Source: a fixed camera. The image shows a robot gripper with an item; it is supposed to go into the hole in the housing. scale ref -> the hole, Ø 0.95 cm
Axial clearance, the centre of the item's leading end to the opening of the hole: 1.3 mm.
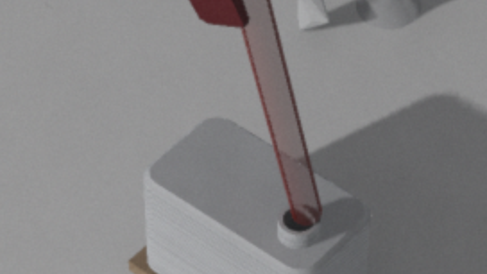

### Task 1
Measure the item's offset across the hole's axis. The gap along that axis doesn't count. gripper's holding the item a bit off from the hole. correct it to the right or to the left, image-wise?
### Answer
to the left

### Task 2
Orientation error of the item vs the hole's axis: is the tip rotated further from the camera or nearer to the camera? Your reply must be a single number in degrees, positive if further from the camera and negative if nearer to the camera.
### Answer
+12

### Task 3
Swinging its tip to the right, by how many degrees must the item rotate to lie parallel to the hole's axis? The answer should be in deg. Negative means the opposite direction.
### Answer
-9

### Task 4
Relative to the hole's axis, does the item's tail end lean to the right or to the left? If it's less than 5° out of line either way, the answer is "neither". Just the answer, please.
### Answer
left
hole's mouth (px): [299, 219]
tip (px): [307, 212]
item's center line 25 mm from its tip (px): [295, 167]
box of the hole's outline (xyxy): [282, 206, 315, 231]
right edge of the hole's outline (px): [315, 219]
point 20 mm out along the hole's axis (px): [301, 172]
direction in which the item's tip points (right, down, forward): [0.09, 0.47, 0.88]
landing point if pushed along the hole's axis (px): [307, 215]
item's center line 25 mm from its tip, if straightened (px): [309, 152]
